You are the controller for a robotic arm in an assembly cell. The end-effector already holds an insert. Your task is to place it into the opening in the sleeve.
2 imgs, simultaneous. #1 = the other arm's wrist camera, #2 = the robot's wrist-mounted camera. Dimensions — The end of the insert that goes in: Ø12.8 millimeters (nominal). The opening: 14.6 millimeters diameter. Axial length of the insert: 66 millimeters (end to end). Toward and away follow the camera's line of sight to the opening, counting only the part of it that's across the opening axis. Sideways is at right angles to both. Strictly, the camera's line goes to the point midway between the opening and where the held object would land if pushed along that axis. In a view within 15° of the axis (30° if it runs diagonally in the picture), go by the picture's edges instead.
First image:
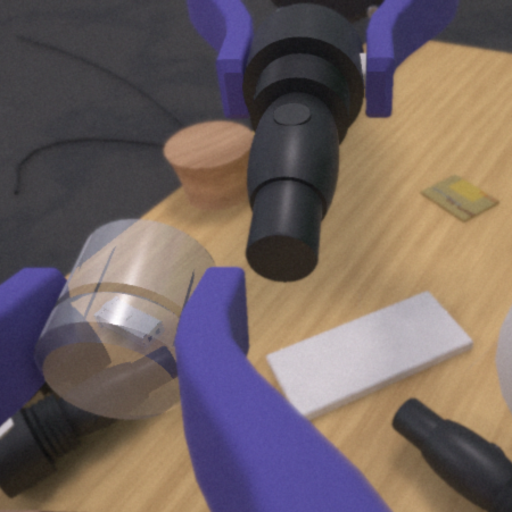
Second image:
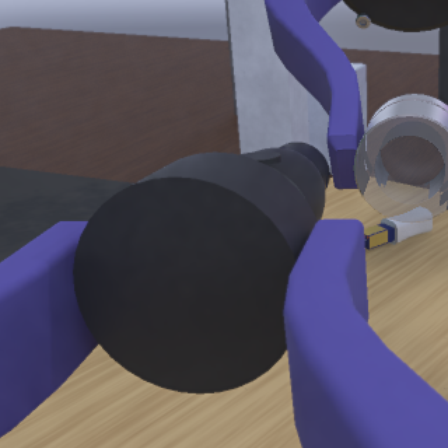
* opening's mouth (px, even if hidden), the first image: [152, 269]
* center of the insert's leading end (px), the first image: [281, 259]
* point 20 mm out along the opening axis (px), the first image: [177, 198]
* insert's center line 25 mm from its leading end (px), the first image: [293, 167]
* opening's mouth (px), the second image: [409, 170]
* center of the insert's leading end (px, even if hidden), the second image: [299, 172]
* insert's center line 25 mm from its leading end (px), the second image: [270, 203]
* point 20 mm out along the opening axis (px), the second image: [403, 201]
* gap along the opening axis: 2.2 mm
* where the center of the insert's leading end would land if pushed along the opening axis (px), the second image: [301, 169]
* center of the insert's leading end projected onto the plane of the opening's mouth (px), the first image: [280, 268]

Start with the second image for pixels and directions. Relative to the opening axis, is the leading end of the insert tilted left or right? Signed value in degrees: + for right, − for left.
2

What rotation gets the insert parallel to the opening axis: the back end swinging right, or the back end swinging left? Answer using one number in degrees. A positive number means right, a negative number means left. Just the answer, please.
2

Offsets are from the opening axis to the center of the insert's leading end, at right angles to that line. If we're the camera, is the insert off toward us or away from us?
away from us

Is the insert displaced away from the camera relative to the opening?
Yes

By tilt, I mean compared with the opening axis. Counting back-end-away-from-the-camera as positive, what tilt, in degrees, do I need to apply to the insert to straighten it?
4 degrees

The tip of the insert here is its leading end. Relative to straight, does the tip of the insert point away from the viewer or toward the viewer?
away

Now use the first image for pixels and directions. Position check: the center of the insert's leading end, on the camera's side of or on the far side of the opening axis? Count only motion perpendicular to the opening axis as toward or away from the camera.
camera's side

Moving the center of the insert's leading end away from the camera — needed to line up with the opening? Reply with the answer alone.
yes
